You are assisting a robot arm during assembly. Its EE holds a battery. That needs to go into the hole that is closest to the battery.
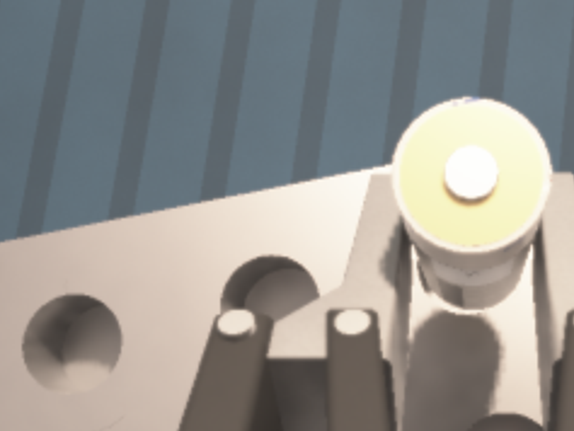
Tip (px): (473, 259)
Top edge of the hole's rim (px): (466, 216)
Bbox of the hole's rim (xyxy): [416, 216, 516, 314]
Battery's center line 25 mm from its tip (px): (472, 237)
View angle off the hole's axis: 9 degrees
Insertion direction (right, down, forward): [0.01, 0.16, 0.99]
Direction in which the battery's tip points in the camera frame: [0.00, 0.16, 0.99]
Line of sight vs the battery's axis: 9 degrees
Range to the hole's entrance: 21.5 cm
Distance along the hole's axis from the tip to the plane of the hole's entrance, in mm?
Can't tell exactly from nearly end-on: about 10 to 33 mm. A side view would settle it.
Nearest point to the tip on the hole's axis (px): (464, 246)
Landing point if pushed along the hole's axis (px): (474, 276)
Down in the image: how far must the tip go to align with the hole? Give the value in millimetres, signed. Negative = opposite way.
-2.8
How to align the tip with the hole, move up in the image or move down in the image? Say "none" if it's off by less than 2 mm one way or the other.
Up
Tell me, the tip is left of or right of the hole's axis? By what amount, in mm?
1.8 mm right
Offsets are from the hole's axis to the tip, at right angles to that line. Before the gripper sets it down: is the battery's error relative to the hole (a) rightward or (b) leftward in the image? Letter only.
a
